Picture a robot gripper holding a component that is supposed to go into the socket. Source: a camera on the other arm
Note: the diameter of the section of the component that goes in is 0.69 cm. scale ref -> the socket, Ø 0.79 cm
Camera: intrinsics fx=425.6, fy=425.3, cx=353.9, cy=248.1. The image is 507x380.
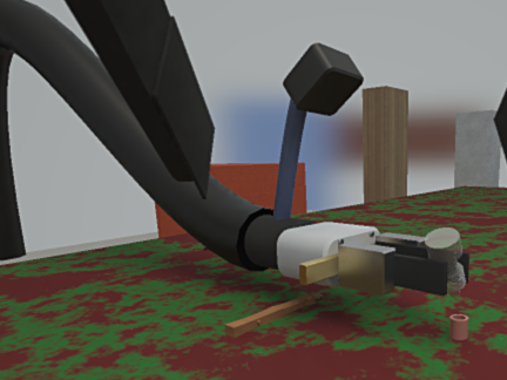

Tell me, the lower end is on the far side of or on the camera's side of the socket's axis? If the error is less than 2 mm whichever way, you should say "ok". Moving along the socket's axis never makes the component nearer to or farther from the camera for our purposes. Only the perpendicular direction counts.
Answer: Far side

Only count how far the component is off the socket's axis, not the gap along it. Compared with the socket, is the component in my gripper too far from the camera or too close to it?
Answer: It's too far from the camera.

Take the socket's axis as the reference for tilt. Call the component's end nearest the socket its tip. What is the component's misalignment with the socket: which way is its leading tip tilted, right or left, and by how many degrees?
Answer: Right, 10 degrees

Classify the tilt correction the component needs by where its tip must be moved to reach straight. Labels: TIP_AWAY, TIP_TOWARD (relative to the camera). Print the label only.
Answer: TIP_TOWARD

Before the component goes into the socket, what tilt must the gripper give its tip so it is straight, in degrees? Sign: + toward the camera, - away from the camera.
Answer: +25°
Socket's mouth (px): (459, 317)
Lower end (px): (454, 295)
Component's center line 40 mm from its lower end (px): (443, 244)
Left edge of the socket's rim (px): (452, 316)
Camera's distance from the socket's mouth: 27.5 cm
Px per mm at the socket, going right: 1.7
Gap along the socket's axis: 12 mm
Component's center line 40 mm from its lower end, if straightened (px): (457, 232)
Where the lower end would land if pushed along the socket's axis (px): (454, 314)
